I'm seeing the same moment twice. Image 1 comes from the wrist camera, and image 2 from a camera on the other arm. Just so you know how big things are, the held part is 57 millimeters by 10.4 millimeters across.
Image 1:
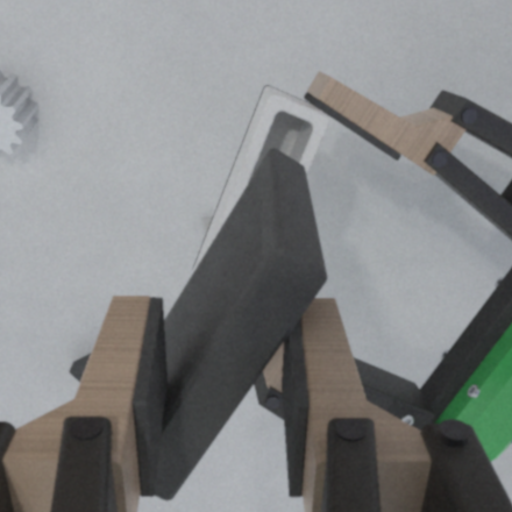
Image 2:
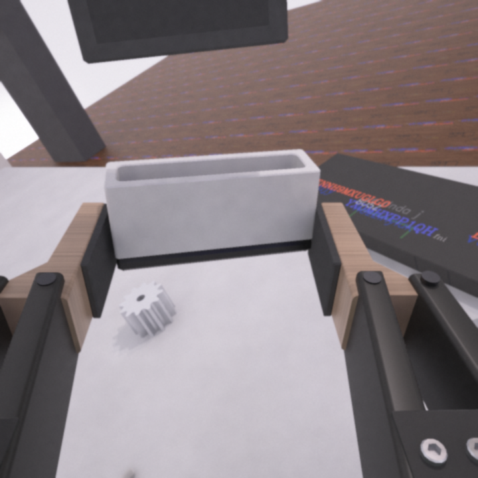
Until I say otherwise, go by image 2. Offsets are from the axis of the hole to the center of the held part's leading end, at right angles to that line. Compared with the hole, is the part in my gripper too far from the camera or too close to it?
It's too far from the camera.
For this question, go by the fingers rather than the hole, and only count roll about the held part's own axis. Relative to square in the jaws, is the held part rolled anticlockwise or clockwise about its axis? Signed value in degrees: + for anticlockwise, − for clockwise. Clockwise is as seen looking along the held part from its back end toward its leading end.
-30.3
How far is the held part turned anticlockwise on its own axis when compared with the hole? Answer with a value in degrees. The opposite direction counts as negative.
-8.9
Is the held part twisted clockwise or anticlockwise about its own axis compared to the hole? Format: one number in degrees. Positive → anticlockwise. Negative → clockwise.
-8.9
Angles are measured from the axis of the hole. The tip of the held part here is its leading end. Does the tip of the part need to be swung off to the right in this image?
No.
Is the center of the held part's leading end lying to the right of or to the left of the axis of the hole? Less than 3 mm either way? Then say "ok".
left
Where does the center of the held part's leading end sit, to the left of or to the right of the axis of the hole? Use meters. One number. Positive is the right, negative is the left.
-0.0064
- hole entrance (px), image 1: (257,211)
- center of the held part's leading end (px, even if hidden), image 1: (230,250)
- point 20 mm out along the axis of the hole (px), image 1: (261,228)
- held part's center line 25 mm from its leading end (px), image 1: (227,289)
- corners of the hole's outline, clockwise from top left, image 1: (278,108), (315,124), (239,305), (204,292)
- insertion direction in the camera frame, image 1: [-0.07, -0.40, 0.91]
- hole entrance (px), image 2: (212,166)
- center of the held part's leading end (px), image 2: (186,50)
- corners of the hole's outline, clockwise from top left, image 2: (117,165), (296,153), (307,167), (116,181)
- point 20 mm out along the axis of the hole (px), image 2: (210,101)
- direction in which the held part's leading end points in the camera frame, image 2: [0.09, 0.83, 0.54]
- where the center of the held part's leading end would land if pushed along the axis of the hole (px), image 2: (192,158)
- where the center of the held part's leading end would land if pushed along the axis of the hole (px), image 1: (227,220)
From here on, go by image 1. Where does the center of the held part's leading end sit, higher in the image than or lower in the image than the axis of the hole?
lower
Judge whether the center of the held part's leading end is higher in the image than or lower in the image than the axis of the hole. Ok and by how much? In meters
lower, 0.0023 m
